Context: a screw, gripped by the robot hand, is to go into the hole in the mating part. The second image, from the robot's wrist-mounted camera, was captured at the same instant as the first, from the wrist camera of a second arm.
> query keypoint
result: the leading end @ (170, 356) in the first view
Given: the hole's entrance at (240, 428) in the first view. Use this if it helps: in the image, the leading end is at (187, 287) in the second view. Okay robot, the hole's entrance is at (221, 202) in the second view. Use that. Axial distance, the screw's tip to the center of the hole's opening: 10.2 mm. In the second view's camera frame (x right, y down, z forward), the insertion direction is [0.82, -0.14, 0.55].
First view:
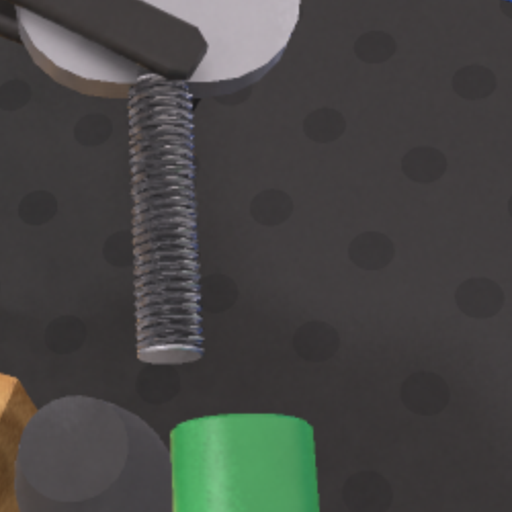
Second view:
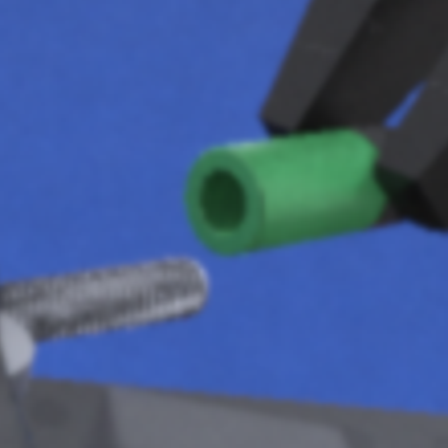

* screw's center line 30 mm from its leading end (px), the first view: (160, 117)
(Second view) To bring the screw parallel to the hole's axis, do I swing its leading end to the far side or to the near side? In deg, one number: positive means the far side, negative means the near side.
-1
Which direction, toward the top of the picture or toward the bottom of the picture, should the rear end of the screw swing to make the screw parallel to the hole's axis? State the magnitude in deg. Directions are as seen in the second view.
down, 2 deg
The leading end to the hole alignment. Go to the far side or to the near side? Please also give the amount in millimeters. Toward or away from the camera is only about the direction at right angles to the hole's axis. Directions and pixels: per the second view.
far side, 1.5 mm
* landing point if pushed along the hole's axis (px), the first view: (174, 444)
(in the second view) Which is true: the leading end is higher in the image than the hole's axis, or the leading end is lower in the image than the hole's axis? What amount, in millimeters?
lower, 10.2 mm
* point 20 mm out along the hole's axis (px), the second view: (108, 220)
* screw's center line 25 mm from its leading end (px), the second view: (37, 310)
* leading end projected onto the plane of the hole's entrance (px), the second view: (242, 276)
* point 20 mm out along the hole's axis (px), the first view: (230, 251)
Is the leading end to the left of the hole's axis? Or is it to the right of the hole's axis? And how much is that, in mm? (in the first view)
left, 7.3 mm
